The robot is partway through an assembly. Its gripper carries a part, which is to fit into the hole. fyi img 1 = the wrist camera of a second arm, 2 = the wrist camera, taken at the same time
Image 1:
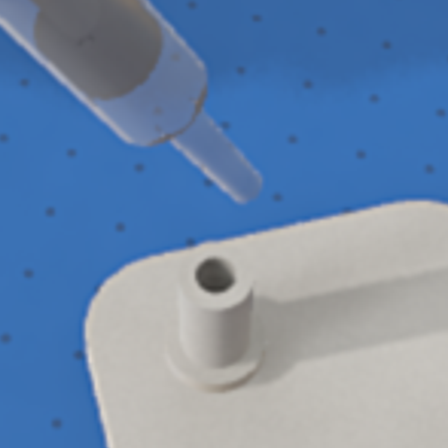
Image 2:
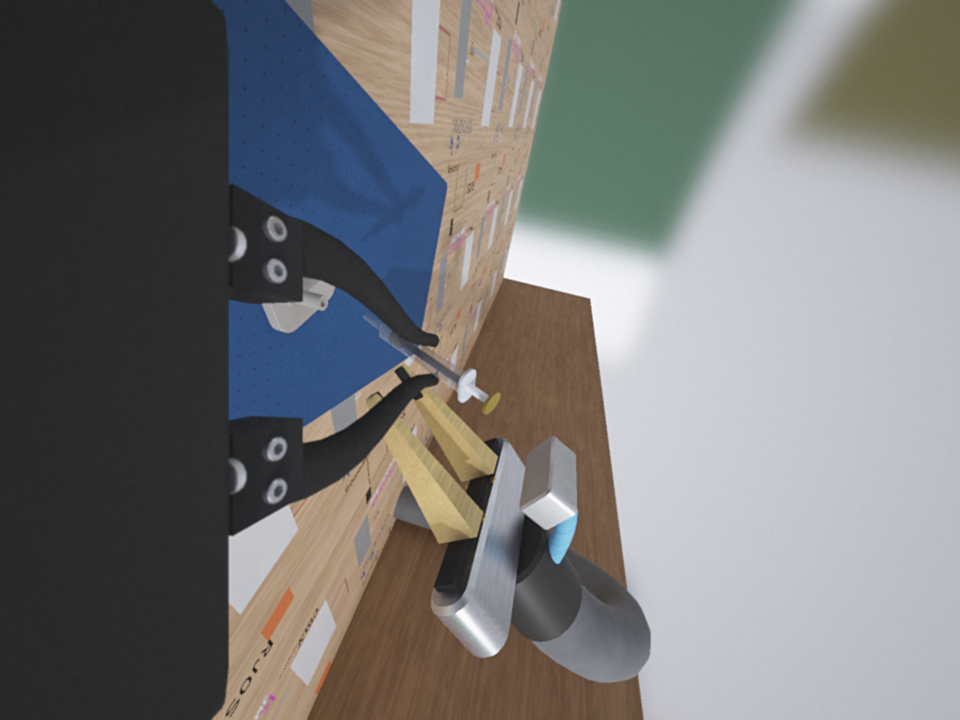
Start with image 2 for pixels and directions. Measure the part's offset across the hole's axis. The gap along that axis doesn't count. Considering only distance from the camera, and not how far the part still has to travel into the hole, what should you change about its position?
Move it closer to the camera
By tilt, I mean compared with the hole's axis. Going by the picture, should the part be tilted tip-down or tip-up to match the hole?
tip-down
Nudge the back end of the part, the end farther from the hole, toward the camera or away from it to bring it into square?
Away from it
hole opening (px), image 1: [216, 275]
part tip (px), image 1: [246, 186]
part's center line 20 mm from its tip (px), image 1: [152, 90]
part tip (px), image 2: [365, 316]
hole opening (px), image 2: [323, 303]
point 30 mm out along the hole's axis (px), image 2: [372, 315]
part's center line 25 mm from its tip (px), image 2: [393, 335]
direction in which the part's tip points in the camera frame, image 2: [-0.77, -0.48, 0.43]
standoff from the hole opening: 24.3 mm
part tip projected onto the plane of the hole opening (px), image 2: [326, 306]
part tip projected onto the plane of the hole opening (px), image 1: [241, 297]
